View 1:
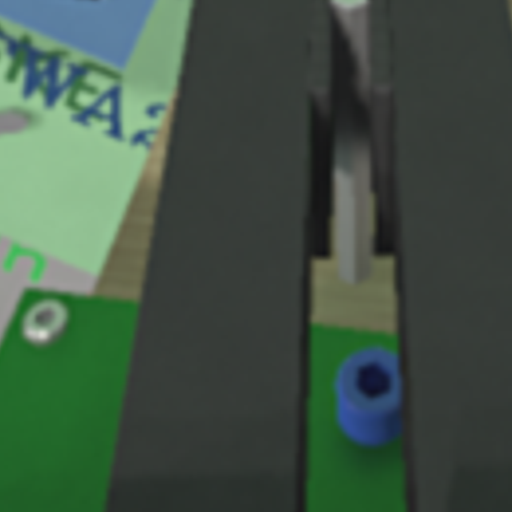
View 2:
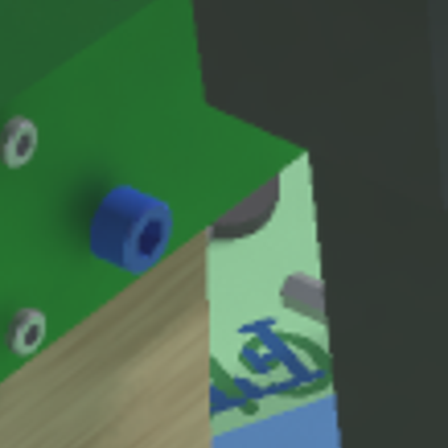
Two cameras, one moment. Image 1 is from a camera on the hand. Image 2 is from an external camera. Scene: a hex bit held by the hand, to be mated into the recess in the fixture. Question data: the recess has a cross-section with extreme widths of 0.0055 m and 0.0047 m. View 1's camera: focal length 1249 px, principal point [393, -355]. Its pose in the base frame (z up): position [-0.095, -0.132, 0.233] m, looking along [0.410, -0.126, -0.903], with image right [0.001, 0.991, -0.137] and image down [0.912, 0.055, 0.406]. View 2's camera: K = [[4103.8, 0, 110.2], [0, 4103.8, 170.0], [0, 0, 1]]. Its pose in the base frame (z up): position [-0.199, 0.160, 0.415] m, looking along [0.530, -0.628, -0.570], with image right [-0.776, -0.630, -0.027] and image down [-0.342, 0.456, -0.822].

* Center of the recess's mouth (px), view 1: [373, 379]
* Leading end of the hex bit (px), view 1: [354, 270]
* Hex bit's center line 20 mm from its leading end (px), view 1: [352, 147]
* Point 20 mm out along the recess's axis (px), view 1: [372, 269]
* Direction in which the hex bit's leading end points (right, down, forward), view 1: [0.00, 0.91, 0.41]
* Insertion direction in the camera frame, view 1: [0.00, 0.91, 0.41]
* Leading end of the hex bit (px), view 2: [289, 288]
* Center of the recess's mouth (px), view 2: [149, 238]
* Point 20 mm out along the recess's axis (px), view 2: [282, 298]
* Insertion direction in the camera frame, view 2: [-0.78, -0.34, 0.53]
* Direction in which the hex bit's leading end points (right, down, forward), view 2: [-0.78, -0.34, 0.53]
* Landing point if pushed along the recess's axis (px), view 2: [161, 230]
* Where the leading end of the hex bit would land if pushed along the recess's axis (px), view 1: [357, 377]
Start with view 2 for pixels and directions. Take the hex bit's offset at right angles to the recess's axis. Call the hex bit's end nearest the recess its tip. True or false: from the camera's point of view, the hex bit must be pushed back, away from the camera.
False
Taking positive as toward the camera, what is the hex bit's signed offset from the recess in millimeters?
-1.7 mm
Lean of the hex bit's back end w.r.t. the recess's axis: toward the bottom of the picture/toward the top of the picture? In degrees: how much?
Can't tell exactly from this view: somewhere between 17° up and 13° down. A closer look or another angle would help.
